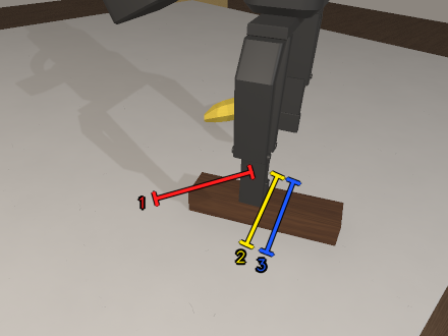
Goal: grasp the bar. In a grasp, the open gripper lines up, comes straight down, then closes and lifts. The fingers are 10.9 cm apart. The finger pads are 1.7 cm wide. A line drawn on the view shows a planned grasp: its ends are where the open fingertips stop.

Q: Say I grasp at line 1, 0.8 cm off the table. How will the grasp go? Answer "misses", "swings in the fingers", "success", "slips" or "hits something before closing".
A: slips
